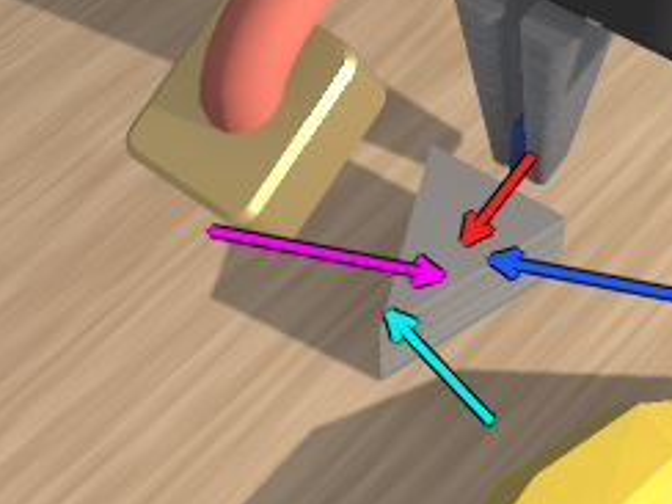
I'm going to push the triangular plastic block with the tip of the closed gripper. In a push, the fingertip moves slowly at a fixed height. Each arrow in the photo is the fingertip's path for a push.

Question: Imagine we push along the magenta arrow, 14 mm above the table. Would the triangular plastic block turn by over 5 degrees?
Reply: Yes.
